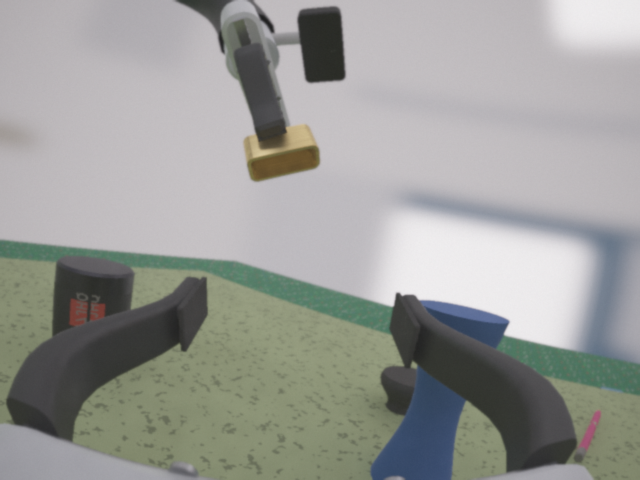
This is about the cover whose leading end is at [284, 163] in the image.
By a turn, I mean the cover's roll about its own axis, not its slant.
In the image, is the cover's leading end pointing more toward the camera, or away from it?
toward
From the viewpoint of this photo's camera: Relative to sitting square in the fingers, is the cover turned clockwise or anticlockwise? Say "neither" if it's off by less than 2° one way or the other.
clockwise
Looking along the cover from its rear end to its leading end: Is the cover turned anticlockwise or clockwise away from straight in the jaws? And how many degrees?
anticlockwise, 7°
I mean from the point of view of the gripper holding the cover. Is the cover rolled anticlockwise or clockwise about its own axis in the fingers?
anticlockwise
